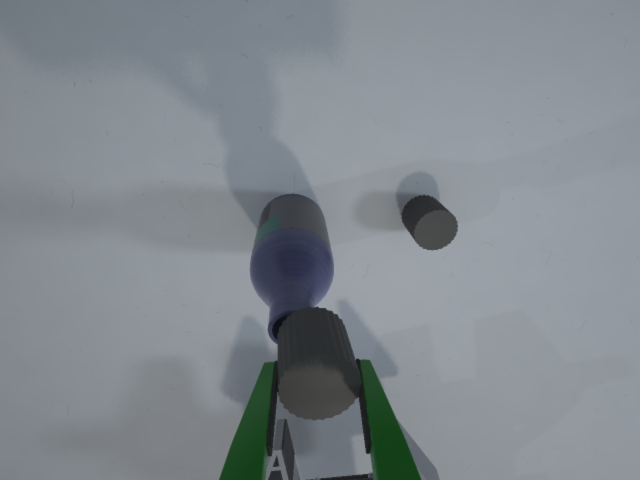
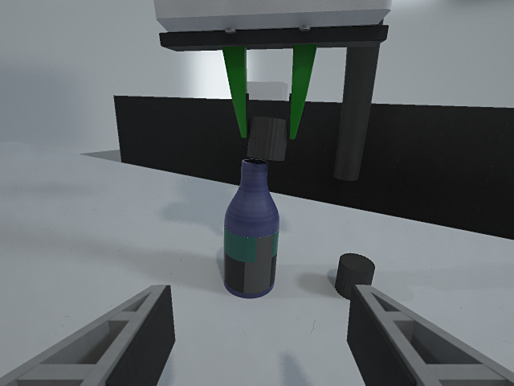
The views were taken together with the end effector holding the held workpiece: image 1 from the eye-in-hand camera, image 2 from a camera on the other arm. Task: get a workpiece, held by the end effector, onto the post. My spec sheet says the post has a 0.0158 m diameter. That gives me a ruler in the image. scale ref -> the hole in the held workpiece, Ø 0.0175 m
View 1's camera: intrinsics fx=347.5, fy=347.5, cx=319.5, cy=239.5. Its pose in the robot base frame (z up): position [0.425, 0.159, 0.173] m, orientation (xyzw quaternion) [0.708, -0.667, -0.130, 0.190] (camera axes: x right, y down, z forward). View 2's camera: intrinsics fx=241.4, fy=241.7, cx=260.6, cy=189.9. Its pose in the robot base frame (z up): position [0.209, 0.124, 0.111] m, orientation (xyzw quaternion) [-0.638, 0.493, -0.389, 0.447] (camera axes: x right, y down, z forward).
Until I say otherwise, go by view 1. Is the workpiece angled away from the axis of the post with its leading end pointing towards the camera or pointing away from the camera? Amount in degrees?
Away, 6°
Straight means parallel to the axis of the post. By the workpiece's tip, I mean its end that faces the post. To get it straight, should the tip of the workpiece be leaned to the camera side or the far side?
Lean it 6° to the camera side.
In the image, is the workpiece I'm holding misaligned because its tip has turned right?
No
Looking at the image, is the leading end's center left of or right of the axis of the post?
Right
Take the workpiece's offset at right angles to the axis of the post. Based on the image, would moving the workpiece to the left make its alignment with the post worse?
No
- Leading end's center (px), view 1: [312, 336]
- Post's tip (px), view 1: [292, 330]
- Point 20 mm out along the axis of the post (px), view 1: [291, 379]
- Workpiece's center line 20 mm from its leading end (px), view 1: [319, 382]
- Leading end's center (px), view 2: [265, 158]
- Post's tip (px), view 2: [254, 161]
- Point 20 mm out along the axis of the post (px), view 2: [256, 126]
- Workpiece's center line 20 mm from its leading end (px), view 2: [269, 123]
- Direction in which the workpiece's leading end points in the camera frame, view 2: [-0.12, 0.97, 0.21]
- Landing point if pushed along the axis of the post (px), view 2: [265, 162]
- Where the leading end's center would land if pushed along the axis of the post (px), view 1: [311, 331]
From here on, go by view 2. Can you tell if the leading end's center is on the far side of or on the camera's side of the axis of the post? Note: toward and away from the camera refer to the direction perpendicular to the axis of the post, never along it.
Camera's side
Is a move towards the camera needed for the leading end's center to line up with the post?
No
